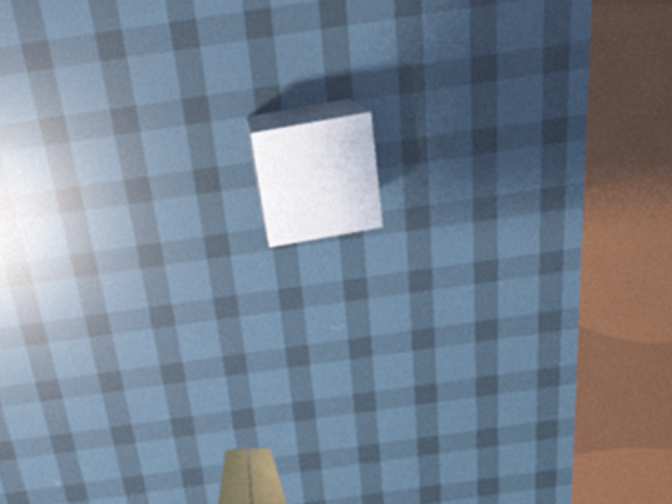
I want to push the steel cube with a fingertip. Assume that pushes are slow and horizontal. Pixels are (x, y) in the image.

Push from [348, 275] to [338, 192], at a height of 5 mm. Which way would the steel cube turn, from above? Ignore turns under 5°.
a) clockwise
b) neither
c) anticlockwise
c
